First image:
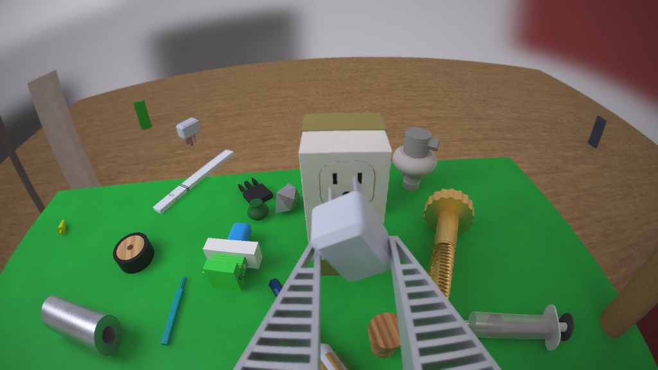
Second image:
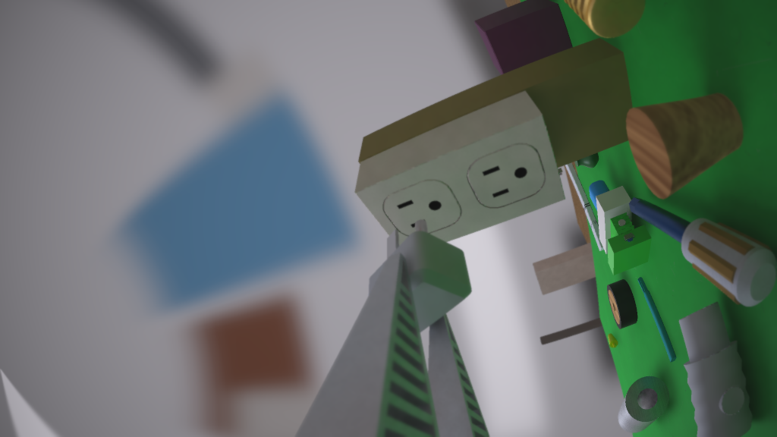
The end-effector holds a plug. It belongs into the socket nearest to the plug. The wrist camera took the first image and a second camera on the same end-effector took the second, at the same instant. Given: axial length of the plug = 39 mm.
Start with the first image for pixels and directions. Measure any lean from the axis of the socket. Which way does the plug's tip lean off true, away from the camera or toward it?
Toward
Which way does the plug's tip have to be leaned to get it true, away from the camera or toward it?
Away
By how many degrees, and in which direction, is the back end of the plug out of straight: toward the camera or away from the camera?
4°, away from the camera
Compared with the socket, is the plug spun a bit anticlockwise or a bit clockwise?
anticlockwise
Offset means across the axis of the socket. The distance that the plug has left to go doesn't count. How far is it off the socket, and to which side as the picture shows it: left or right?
0.9 mm to the right
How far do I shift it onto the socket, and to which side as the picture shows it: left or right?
0.9 mm to the left
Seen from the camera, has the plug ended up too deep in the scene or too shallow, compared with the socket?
Too shallow
